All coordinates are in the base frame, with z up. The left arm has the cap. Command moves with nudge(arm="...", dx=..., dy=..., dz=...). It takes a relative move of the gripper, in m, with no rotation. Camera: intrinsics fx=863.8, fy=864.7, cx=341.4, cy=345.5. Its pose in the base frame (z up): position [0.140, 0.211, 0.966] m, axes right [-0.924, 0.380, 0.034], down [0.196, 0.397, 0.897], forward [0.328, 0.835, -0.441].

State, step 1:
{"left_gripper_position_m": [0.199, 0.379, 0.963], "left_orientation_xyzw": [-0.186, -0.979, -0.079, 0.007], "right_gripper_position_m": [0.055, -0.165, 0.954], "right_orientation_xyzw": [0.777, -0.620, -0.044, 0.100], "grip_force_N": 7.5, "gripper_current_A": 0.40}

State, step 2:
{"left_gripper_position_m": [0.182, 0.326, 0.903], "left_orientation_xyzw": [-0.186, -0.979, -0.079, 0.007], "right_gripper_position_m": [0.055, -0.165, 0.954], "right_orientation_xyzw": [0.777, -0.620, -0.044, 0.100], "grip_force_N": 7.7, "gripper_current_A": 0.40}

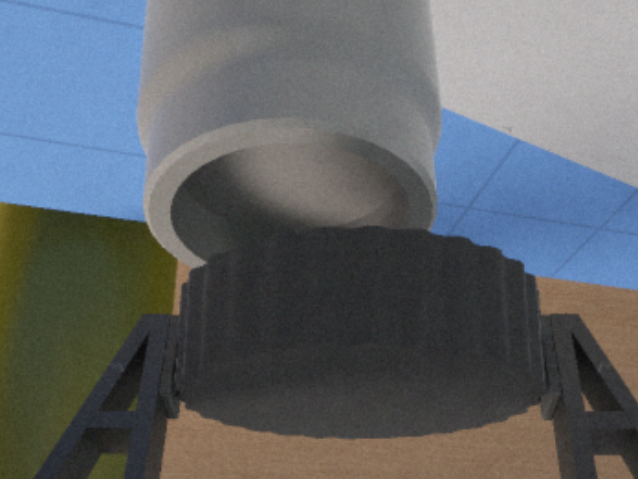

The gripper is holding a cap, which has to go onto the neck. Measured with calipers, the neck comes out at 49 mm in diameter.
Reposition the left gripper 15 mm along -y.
nudge(arm="left", dx=0.000, dy=-0.015, dz=0.000)
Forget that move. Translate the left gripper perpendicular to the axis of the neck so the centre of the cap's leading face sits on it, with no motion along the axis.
nudge(arm="left", dx=0.010, dy=-0.003, dz=0.000)
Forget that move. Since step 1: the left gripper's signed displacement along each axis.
[-0.017, -0.053, -0.060]
